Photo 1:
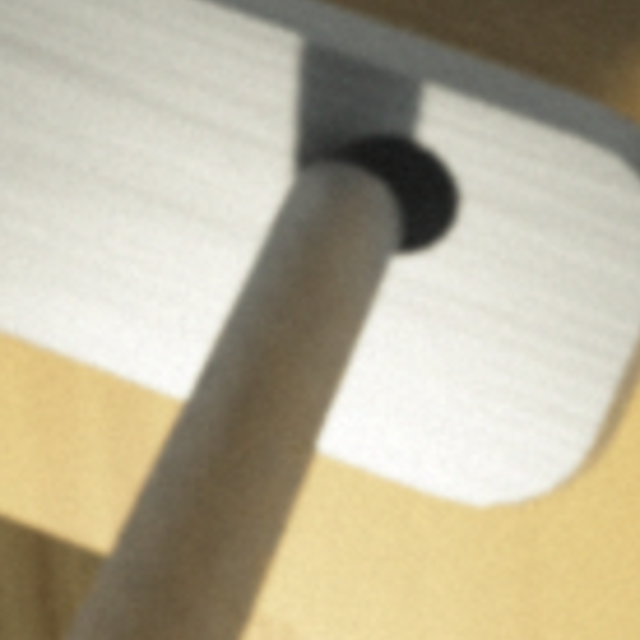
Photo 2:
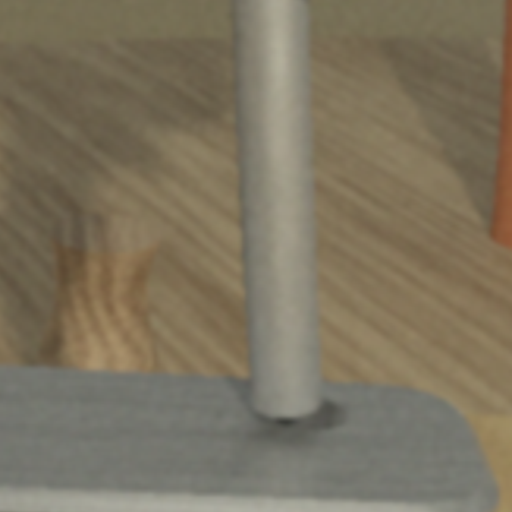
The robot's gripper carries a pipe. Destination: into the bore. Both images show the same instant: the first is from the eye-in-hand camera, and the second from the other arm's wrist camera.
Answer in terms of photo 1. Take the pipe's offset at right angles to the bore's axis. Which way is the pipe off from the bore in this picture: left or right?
left
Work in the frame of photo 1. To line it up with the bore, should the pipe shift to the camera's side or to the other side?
the camera's side
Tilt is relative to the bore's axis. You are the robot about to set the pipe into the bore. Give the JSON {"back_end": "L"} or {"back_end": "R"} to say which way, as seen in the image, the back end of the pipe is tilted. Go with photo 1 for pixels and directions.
{"back_end": "L"}
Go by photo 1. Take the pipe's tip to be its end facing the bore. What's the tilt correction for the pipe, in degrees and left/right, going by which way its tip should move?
8° left
